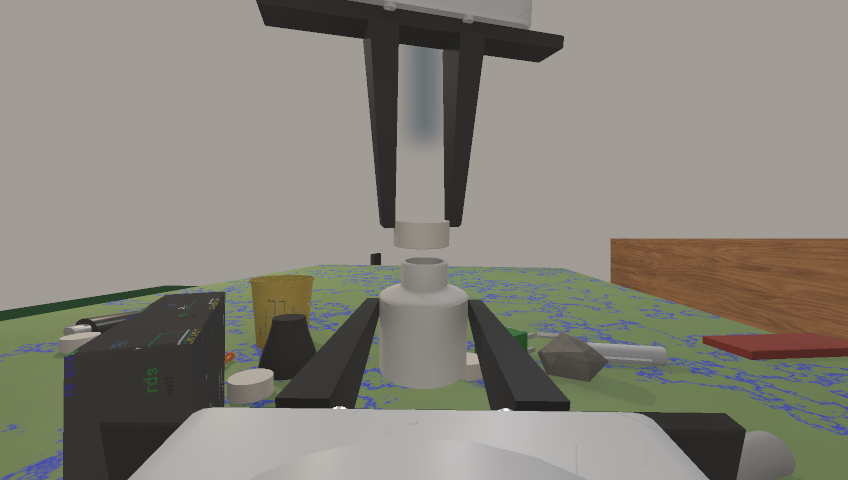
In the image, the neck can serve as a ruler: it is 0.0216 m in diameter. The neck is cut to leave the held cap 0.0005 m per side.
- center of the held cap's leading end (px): (421, 245)
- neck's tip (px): (424, 260)
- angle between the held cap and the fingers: 0°
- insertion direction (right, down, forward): [-0.01, 0.99, 0.12]
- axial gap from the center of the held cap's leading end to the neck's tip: 6.5 mm
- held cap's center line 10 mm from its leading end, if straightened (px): (421, 224)
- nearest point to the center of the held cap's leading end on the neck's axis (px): (424, 246)
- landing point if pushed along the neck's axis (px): (421, 258)
